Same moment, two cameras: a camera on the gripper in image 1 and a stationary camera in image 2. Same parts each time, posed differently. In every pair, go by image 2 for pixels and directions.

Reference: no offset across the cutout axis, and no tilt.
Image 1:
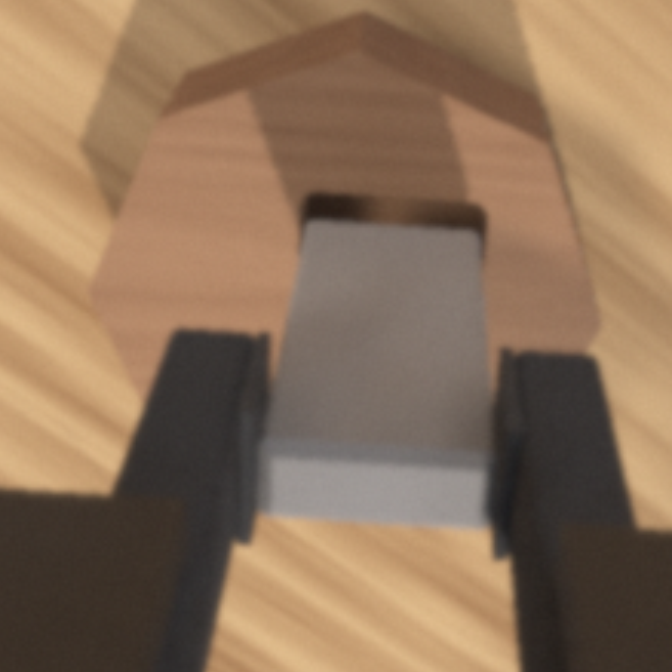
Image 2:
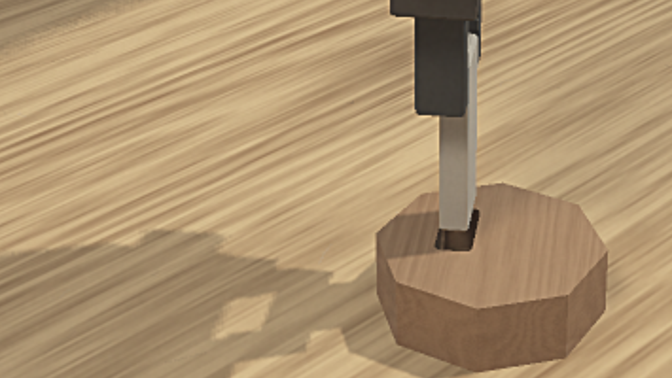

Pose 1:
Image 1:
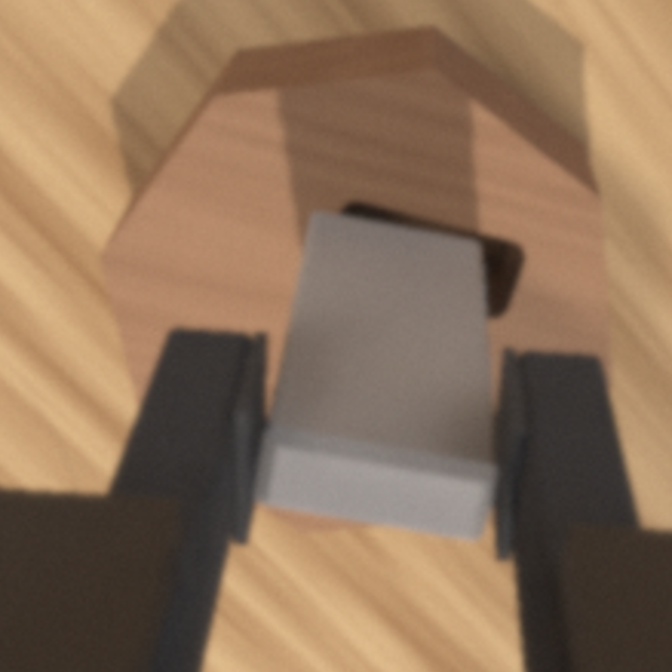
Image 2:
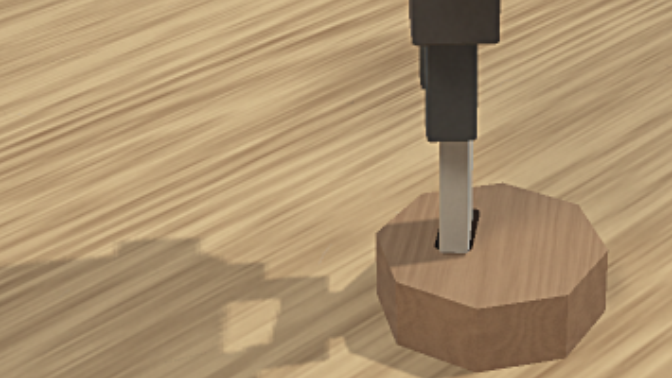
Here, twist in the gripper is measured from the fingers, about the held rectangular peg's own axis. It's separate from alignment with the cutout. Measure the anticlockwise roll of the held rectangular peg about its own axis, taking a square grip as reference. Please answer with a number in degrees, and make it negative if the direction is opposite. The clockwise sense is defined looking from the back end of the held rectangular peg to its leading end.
-8
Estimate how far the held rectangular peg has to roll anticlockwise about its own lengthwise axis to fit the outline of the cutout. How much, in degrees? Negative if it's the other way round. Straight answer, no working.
-4
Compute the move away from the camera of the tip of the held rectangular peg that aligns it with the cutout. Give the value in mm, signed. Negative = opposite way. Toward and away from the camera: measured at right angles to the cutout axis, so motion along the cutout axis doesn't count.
4.1
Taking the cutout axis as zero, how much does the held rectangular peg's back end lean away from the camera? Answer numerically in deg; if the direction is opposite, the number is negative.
0
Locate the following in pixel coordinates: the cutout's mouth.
(457, 228)
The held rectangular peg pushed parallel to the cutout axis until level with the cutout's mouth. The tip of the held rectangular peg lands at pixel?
(456, 236)
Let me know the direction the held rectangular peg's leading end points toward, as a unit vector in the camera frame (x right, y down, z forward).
[-0.01, 0.92, 0.39]

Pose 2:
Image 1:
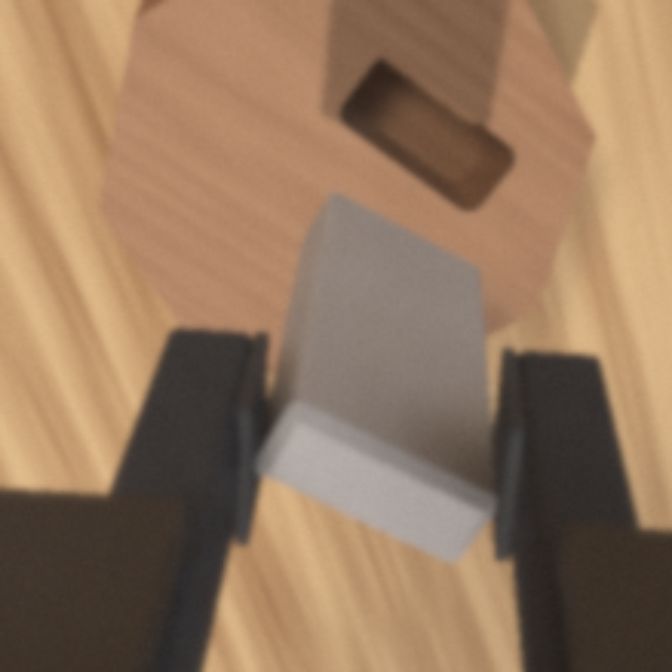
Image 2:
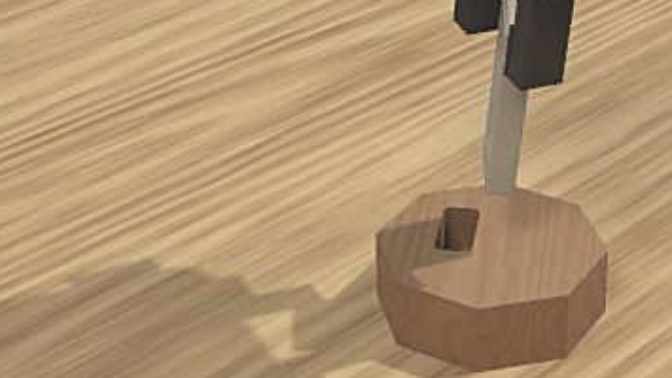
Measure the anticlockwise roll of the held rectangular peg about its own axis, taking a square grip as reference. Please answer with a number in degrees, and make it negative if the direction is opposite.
-26
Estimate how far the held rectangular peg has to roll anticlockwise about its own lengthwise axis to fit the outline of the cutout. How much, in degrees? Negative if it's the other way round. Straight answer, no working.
-9
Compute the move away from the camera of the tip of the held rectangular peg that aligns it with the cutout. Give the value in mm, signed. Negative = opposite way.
0.7
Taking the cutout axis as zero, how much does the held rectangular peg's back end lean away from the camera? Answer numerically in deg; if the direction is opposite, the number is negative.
-5
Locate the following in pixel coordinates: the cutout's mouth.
(457, 228)
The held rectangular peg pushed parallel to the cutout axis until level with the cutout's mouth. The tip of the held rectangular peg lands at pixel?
(496, 230)
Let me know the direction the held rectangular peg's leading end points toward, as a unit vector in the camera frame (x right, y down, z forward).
[-0.10, 0.88, 0.46]

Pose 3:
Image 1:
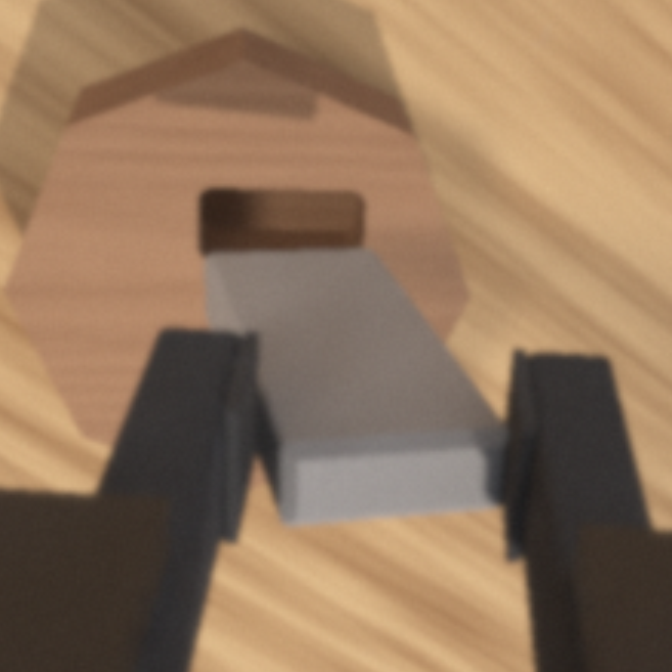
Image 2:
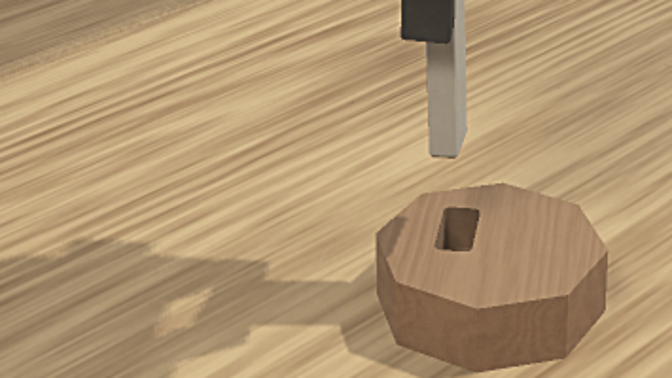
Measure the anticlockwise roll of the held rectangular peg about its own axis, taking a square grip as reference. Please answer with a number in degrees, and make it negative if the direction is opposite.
1
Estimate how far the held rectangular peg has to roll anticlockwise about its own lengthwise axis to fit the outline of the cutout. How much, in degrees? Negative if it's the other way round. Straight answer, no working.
0
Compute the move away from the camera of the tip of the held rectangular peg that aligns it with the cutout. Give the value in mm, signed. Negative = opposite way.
-0.3
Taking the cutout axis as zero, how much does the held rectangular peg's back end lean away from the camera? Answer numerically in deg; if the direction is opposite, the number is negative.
8
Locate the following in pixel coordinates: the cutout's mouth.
(457, 228)
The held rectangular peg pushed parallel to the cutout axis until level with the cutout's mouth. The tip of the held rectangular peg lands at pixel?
(448, 228)
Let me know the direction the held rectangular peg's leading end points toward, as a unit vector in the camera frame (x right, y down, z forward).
[0.02, 0.97, 0.25]

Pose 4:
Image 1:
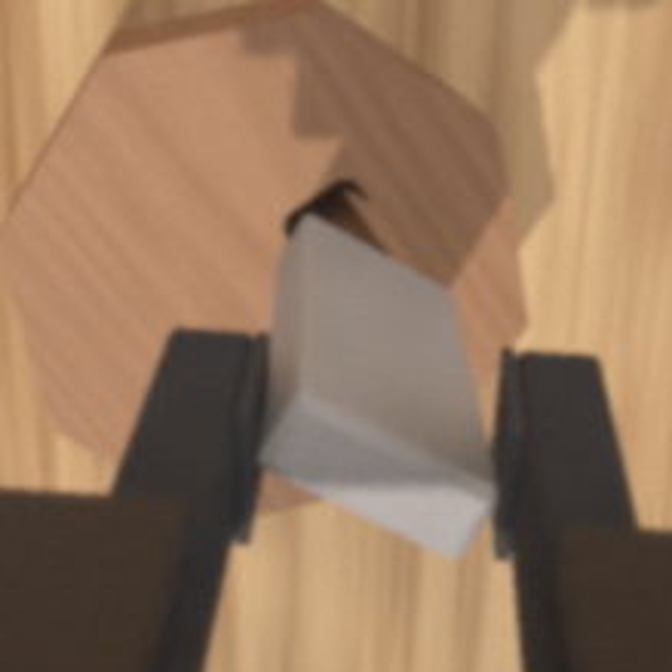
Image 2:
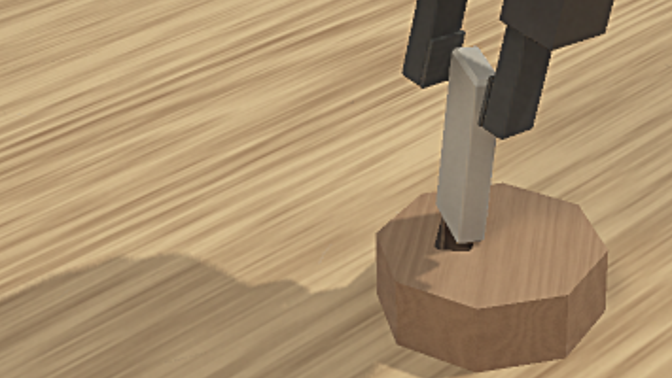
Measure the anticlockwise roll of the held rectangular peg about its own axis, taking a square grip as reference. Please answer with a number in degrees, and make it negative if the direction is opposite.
-27
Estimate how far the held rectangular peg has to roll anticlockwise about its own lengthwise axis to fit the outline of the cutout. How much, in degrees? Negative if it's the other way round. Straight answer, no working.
-26
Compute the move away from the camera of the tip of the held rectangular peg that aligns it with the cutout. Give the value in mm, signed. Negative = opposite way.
0.0
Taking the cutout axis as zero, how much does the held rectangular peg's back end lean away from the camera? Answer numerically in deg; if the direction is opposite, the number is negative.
-2
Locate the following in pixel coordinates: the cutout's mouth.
(457, 228)
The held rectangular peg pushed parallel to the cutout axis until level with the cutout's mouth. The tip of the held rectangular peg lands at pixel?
(459, 228)
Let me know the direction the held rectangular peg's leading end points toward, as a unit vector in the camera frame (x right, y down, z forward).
[-0.10, 0.90, 0.42]

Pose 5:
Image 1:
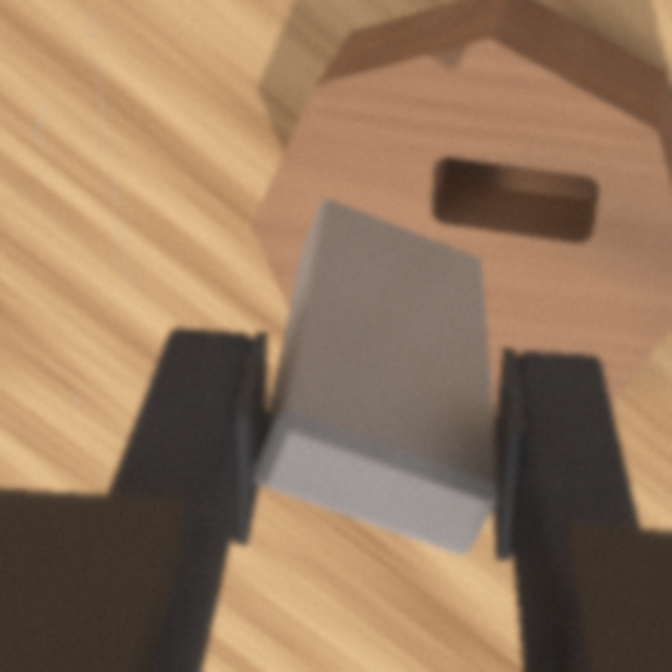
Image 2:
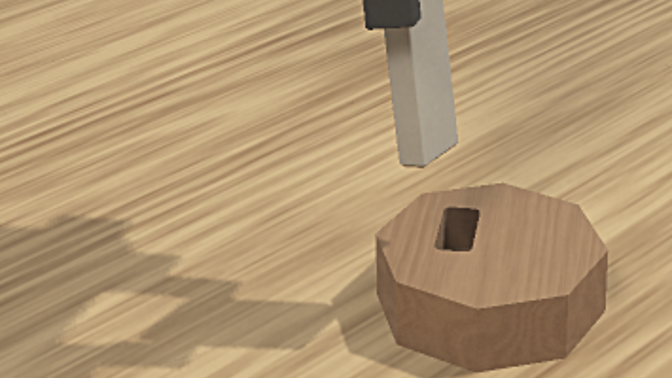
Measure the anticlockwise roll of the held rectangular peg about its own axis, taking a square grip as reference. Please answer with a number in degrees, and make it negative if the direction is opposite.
-19
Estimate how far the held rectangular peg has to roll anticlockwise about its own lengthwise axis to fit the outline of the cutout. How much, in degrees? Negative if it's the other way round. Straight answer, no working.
19
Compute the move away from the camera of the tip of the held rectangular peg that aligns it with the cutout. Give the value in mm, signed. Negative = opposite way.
10.0
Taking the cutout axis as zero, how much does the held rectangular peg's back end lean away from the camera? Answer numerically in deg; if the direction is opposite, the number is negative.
11
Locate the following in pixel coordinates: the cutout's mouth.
(457, 228)
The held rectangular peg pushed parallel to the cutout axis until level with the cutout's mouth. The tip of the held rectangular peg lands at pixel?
(429, 248)
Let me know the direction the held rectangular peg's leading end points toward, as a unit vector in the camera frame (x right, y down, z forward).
[0.10, 0.97, 0.20]
